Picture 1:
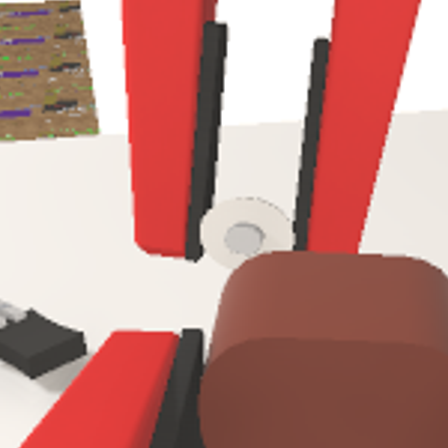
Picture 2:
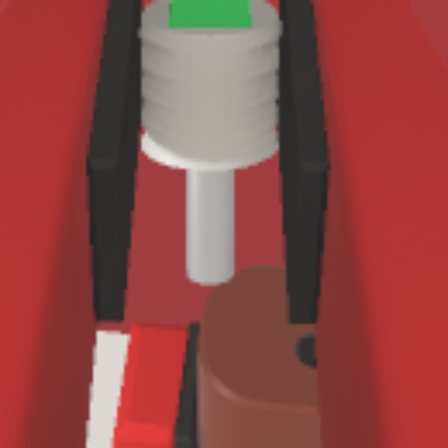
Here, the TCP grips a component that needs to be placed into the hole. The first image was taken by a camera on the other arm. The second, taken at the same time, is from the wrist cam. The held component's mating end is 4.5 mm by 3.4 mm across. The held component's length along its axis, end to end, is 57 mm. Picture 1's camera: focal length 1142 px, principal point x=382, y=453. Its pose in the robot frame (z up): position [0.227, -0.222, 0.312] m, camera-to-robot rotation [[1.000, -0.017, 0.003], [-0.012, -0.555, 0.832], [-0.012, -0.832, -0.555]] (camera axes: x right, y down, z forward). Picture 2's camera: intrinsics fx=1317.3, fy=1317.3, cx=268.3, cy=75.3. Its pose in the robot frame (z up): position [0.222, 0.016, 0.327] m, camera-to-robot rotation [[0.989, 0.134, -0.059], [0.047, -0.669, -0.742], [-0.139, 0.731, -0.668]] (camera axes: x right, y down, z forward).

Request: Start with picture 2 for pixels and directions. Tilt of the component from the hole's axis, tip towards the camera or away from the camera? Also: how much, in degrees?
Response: 22° towards
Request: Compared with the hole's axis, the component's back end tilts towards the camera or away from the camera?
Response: Away
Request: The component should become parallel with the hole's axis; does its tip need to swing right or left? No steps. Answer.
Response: Left
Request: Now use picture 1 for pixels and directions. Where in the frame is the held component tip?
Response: x=243, y=240
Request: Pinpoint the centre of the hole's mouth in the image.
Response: x=335, y=308
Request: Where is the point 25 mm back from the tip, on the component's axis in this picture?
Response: x=249, y=232
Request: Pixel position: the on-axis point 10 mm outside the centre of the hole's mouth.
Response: x=337, y=269
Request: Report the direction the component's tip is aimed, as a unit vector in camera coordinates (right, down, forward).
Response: [0.08, 0.22, -0.97]
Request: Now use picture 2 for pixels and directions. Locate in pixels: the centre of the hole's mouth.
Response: x=320, y=350
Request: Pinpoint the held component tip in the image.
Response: x=210, y=273
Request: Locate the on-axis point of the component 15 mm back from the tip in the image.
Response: x=210, y=138
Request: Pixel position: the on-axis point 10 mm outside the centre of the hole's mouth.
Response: x=328, y=299
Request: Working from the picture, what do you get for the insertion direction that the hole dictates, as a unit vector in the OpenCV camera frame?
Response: [-0.04, 0.66, 0.75]
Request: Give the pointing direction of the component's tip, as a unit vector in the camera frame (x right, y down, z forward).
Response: [-0.02, 0.89, 0.45]
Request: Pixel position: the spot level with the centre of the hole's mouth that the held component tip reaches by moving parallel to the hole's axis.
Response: x=208, y=350
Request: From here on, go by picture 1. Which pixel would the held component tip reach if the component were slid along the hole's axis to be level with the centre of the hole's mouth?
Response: x=231, y=294
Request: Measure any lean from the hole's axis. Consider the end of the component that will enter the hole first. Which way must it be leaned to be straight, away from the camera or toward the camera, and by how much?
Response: Away from the camera, 22°
